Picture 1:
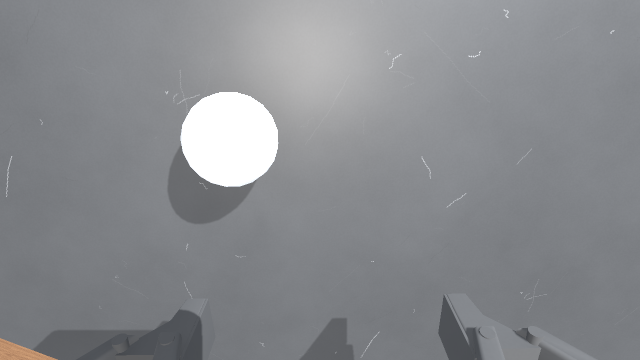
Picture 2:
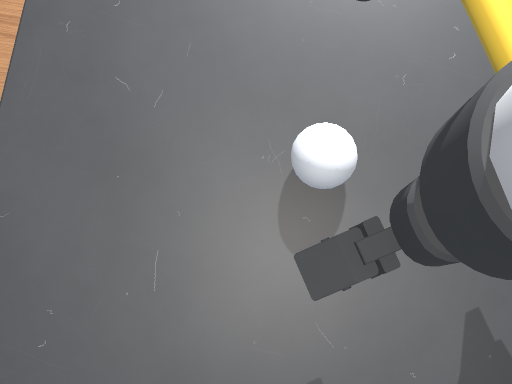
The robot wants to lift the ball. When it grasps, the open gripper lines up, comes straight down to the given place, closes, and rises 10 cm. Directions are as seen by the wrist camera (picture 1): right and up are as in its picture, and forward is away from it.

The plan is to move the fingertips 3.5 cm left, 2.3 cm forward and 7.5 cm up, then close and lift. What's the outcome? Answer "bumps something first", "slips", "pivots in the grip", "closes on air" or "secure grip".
secure grip

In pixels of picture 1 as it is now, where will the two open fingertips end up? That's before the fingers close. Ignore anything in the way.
(151, 132) and (345, 127)

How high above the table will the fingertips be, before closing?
0.6 cm
